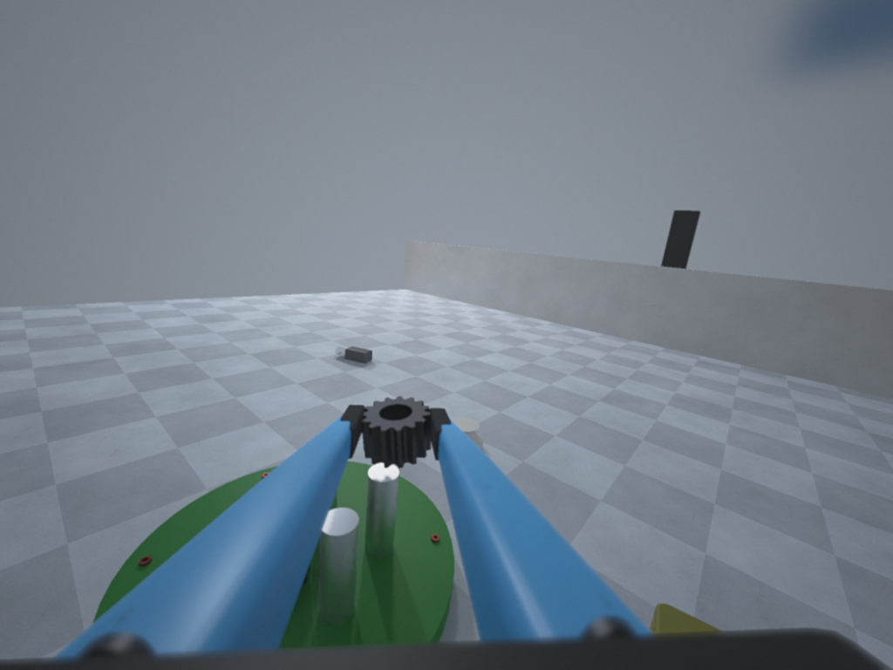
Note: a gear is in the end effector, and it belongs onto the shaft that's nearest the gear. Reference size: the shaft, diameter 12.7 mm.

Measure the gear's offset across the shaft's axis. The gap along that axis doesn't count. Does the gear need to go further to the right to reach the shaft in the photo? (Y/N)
N
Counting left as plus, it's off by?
-5.1 mm
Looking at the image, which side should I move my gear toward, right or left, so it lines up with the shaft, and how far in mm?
Left, 5.1 mm
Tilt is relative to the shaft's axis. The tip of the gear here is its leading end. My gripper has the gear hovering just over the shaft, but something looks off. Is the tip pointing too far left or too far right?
Too far right.
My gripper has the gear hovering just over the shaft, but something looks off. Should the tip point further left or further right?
Further left.
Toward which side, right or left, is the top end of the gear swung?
left
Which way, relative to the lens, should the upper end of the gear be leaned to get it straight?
Away from the lens
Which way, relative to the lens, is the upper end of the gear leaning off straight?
Toward the lens
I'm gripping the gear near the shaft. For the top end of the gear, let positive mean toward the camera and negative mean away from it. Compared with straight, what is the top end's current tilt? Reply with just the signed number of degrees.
2.3
